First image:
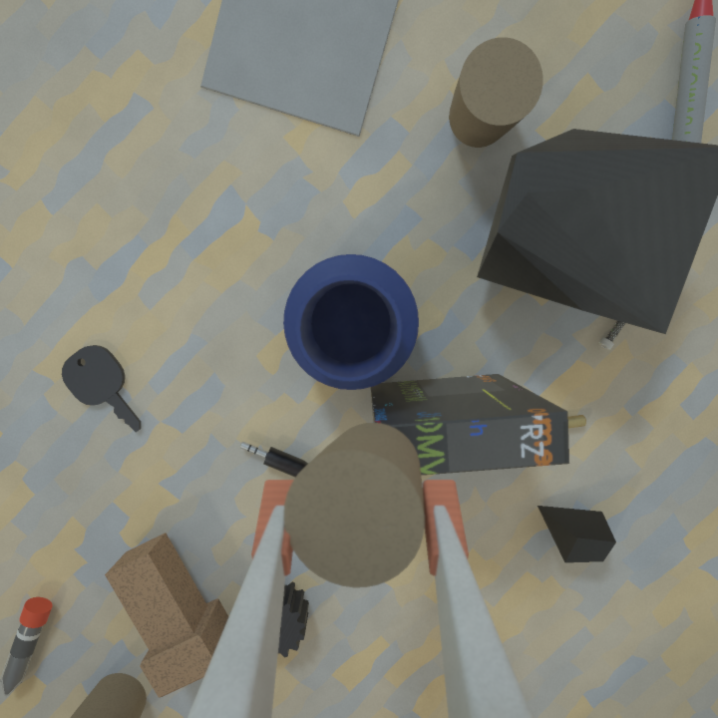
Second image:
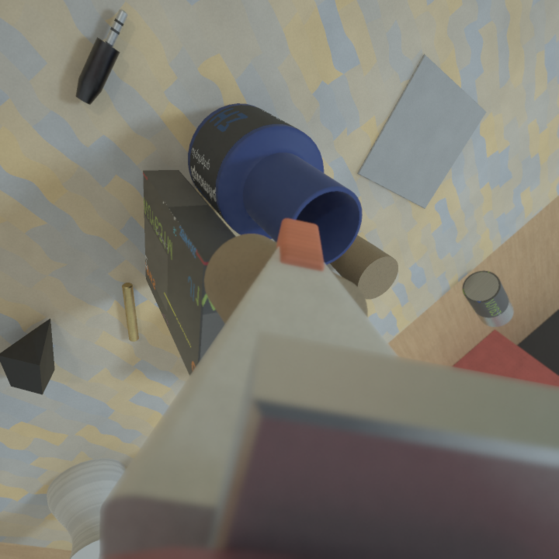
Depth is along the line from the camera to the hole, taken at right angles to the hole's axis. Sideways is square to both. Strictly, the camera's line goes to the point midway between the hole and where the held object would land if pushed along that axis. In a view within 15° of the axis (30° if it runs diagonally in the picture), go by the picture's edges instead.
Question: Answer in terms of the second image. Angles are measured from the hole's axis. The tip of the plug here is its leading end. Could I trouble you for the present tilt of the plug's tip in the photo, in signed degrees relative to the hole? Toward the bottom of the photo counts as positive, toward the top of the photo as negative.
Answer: +7°
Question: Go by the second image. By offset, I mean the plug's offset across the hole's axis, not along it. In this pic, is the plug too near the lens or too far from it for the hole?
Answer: Too near
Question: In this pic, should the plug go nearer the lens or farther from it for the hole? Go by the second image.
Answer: Farther
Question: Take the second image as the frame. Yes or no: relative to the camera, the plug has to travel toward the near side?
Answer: No
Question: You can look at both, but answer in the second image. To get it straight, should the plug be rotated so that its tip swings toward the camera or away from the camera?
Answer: Toward the camera
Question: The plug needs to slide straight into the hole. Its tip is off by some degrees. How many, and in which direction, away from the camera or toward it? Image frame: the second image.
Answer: 5 degrees, away from the camera.
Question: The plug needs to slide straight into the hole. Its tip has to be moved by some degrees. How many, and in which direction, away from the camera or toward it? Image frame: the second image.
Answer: 5 degrees, toward the camera.
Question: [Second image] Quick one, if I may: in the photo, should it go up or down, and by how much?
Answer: Up, 31.2 mm
